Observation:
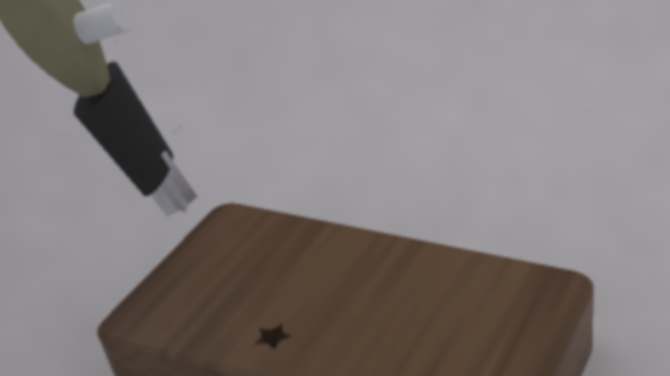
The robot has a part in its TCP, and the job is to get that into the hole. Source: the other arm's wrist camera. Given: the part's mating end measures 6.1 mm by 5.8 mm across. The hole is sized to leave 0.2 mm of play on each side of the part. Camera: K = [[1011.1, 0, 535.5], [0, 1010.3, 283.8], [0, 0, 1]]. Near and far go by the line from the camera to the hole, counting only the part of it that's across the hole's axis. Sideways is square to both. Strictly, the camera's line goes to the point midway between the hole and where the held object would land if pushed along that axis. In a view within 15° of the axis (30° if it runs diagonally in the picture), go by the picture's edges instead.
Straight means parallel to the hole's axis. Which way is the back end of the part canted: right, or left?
It's canted left.

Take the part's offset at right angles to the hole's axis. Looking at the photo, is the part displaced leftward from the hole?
Yes

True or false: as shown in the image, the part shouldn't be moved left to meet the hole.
True

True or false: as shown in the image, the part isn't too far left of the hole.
False

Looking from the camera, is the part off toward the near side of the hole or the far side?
Far side

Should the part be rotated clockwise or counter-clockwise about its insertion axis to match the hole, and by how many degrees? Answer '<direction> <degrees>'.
clockwise 19
